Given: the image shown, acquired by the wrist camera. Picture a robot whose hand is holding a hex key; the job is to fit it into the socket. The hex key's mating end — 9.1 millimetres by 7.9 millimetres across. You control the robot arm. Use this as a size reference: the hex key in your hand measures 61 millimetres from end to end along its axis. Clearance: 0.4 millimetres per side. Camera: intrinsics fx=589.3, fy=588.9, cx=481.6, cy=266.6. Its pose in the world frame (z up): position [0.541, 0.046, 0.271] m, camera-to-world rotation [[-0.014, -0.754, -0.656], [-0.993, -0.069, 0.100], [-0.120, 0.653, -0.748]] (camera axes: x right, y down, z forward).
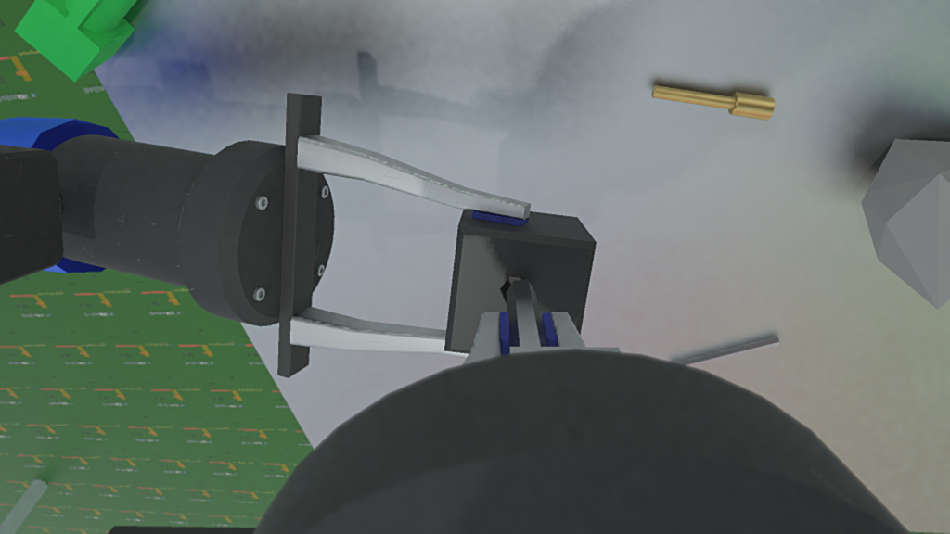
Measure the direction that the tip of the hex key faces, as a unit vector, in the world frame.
[-0.44, 0.09, -0.89]
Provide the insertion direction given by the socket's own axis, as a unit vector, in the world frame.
[-0.44, 0.09, -0.89]
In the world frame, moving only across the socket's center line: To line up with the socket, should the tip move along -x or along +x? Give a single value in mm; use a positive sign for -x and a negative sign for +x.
1.0
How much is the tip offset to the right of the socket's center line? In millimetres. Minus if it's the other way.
1.3
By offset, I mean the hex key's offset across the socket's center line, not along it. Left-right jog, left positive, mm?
1.3 mm
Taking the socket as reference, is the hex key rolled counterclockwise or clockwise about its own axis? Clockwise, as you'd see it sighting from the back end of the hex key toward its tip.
Counterclockwise
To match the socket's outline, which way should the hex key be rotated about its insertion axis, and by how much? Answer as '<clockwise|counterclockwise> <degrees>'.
clockwise 7
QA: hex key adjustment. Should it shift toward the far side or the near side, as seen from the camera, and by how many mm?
Far side, 0.9 mm
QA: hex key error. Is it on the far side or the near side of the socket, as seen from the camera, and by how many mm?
Near side, 0.9 mm
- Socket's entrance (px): (516, 290)
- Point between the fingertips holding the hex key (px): (525, 328)
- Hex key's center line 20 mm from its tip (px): (523, 313)
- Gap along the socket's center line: 5.0 mm
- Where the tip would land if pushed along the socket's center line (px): (520, 287)
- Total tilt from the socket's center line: 0°
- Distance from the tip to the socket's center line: 1.6 mm
